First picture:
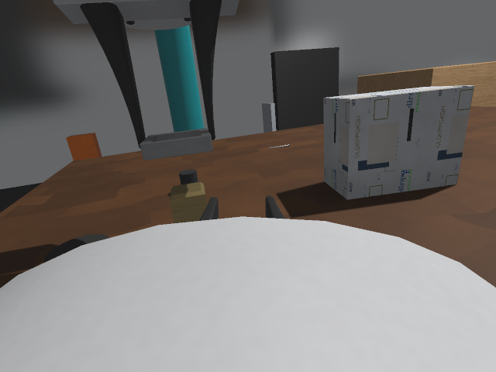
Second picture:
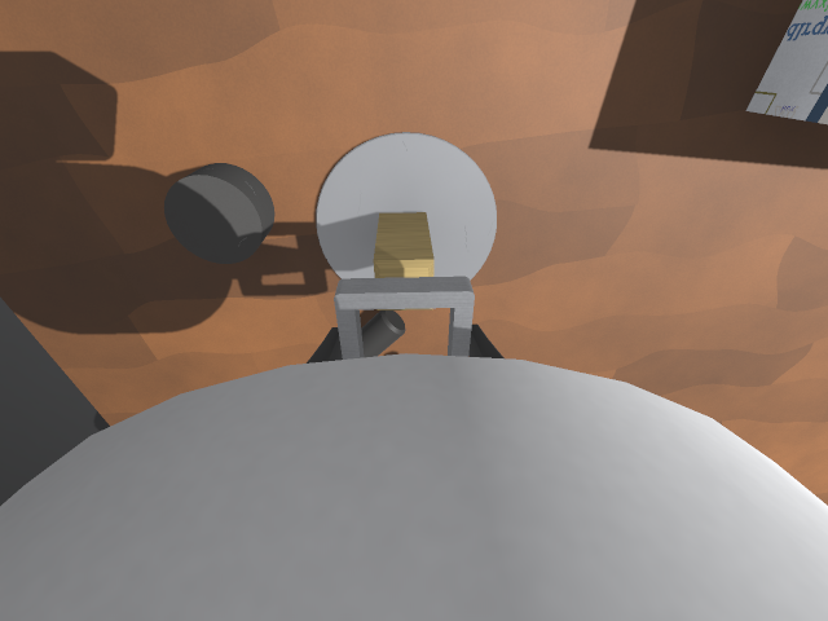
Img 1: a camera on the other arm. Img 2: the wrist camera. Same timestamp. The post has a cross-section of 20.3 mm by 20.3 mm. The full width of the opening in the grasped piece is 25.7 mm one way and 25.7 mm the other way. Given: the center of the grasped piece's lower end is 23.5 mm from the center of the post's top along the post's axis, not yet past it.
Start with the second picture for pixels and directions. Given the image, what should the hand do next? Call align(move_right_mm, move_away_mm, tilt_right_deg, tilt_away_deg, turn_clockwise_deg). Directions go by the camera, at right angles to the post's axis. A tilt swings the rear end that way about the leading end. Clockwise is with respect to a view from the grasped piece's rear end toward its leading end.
align(0.0, 0.2, 0, 0, 0)

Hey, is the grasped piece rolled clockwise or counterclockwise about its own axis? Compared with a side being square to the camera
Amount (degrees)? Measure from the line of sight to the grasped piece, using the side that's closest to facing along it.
0°
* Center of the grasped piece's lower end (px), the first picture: [179, 149]
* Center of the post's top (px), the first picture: [187, 188]
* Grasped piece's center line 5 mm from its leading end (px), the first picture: [178, 140]
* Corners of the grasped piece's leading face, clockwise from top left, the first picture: [151, 148], [208, 140], [213, 151], [142, 160]
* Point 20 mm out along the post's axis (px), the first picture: [181, 155]
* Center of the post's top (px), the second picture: [404, 289]
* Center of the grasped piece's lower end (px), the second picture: [405, 329]
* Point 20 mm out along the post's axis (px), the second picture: [405, 323]
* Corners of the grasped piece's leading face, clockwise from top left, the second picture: [337, 278], [470, 275], [461, 372], [350, 375]
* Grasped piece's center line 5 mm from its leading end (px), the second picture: [405, 340]
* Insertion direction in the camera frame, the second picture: [-0.03, -0.56, 0.83]
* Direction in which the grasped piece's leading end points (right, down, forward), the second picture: [-0.03, -0.56, 0.83]
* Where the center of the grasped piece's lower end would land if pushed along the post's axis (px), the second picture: [404, 288]
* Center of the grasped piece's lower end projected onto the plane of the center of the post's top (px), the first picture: [187, 187]

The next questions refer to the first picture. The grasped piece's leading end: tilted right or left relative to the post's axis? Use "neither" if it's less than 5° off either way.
neither
